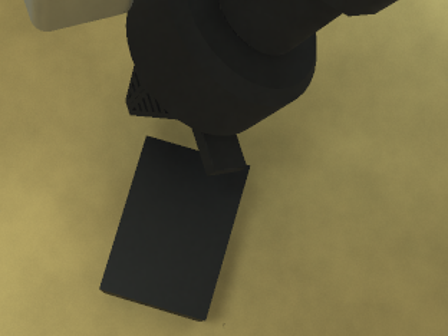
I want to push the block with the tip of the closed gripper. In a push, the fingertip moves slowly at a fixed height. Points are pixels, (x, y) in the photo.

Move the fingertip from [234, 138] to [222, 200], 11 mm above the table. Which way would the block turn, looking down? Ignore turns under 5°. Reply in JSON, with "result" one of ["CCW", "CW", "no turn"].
{"result": "CW"}

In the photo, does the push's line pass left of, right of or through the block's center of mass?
Right of it

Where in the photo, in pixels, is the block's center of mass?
[173, 232]

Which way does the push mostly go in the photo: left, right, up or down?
down
